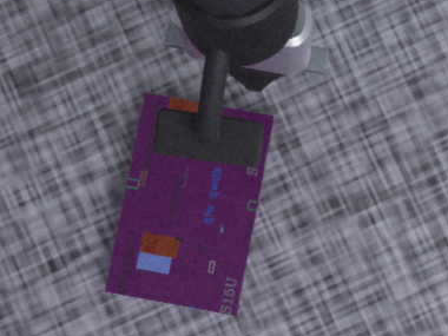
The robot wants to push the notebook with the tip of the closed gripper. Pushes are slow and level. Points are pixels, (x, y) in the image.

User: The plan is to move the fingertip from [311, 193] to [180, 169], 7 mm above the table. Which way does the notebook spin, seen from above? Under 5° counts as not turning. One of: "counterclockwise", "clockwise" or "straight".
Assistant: counterclockwise
